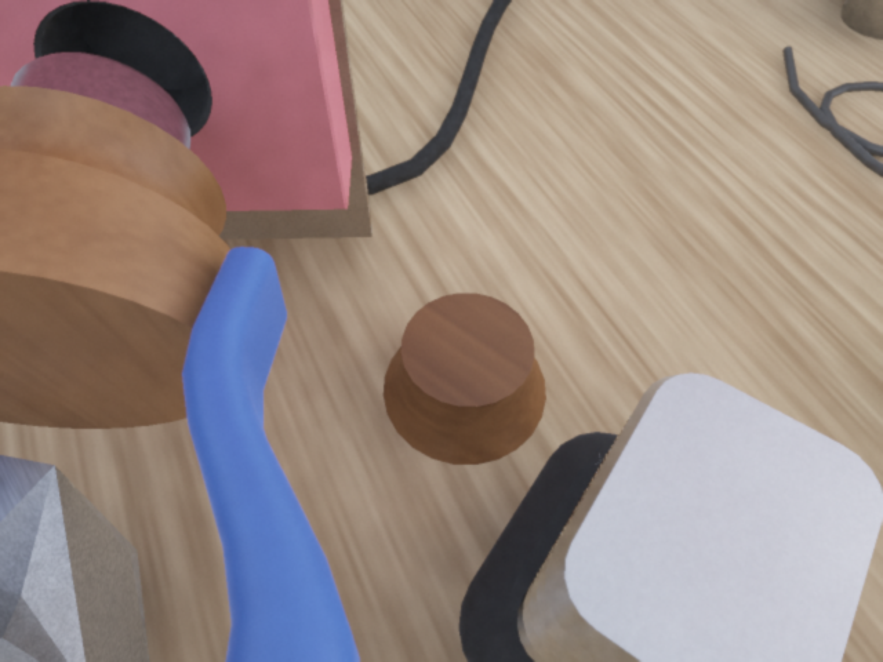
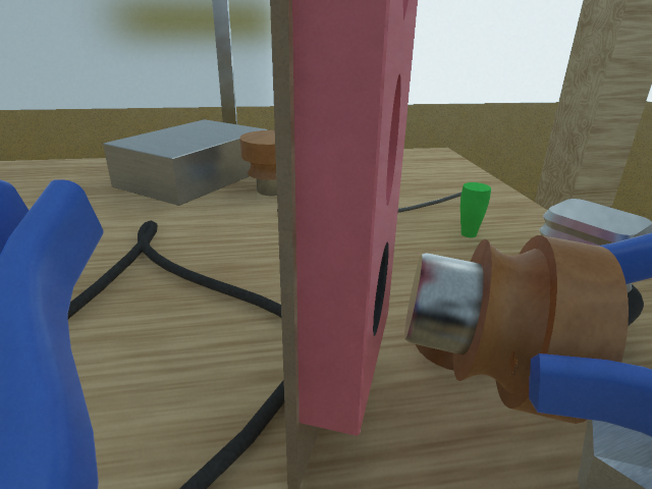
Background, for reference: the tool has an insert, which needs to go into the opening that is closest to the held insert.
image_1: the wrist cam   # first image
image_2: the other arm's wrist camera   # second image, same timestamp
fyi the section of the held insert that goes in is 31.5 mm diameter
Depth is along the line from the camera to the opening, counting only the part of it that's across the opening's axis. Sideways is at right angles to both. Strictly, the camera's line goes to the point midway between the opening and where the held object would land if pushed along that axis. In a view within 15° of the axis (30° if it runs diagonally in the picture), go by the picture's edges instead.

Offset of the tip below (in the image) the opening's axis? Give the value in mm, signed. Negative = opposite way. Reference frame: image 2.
1.1
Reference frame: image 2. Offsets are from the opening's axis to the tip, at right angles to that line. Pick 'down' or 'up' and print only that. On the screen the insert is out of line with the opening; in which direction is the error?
down
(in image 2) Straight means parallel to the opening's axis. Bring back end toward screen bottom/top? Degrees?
Toward screen top, 3°
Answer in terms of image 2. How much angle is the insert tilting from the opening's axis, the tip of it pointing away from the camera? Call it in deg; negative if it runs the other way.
-5
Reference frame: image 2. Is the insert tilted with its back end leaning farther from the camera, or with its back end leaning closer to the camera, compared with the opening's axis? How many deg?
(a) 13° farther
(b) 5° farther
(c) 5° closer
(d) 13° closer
b
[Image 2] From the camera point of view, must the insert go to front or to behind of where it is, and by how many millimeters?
To behind, 0.9 mm
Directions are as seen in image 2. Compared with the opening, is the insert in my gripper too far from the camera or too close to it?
It's too close to the camera.
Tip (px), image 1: x=106, y=117
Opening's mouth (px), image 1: x=127, y=81
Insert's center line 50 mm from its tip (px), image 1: x=48, y=340
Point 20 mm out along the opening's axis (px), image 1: x=100, y=144
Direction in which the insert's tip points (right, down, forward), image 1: [-0.07, -0.88, 0.47]
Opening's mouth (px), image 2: x=381, y=288
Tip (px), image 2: x=413, y=296
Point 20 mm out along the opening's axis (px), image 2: x=438, y=297
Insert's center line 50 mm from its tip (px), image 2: x=563, y=328
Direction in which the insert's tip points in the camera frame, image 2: [-0.97, -0.20, 0.14]
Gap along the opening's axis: 11.3 mm
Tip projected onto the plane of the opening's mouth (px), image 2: x=380, y=291
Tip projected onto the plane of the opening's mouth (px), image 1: x=121, y=82
